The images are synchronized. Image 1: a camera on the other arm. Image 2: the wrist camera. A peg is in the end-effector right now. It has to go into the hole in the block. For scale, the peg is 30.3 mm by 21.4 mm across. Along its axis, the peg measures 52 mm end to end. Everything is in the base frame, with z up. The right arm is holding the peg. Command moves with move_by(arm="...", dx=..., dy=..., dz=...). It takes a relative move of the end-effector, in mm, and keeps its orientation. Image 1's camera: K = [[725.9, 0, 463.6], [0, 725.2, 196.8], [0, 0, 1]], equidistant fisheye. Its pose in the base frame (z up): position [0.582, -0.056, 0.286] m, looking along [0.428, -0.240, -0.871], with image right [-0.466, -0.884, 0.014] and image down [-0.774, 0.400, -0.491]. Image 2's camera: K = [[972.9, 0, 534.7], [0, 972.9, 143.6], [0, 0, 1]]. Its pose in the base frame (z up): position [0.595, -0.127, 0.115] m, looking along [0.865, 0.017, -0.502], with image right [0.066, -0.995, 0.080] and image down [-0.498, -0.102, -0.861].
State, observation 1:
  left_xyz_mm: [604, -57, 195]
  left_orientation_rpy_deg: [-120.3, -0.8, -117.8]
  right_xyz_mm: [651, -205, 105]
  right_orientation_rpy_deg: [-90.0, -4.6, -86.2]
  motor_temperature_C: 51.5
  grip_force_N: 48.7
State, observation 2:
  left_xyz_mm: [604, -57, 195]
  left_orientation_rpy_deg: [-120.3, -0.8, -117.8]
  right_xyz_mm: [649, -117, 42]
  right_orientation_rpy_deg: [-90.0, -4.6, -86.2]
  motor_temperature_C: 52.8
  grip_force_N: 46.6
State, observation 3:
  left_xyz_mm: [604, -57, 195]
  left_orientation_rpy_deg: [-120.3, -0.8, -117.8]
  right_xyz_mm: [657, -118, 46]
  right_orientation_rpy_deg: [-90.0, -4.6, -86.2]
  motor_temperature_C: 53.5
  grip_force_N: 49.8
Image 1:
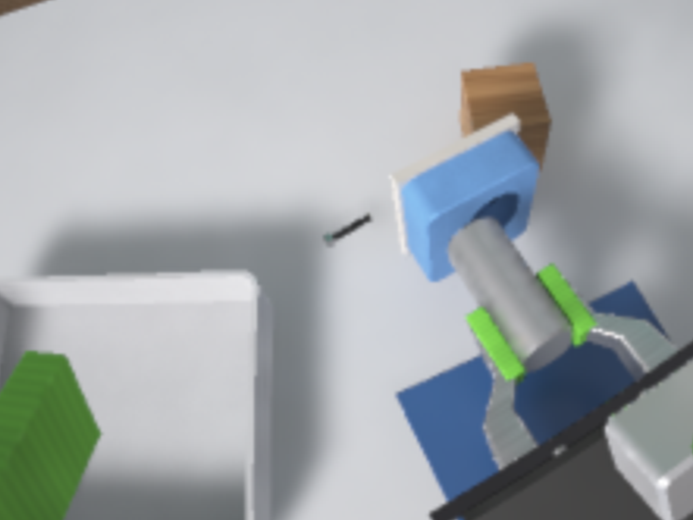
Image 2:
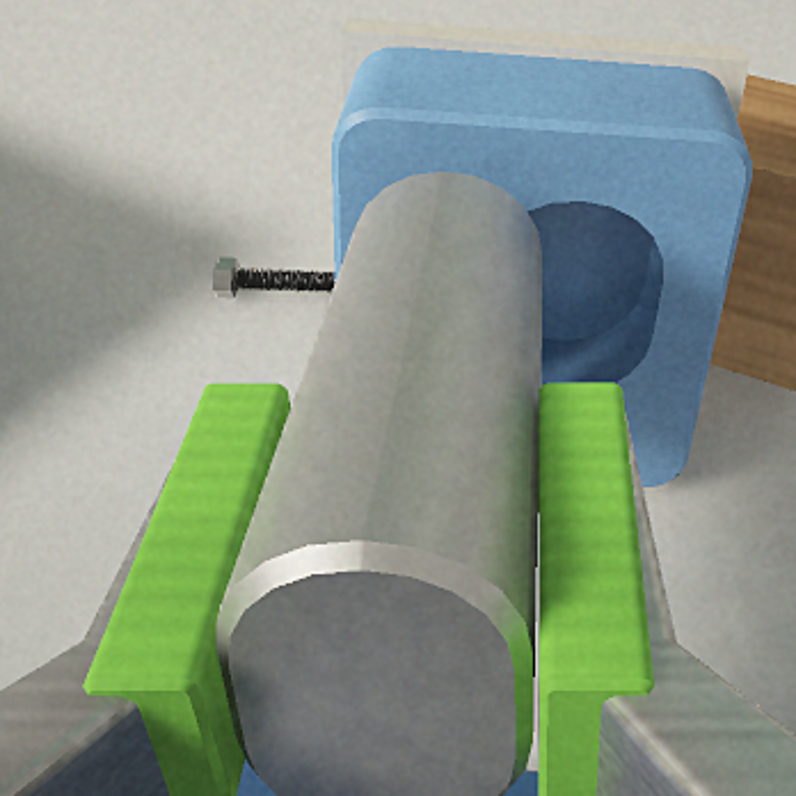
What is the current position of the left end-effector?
[604, -57, 195]

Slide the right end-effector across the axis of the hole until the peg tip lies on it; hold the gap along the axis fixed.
move_by(arm="right", dx=1, dy=-15, dz=-8)
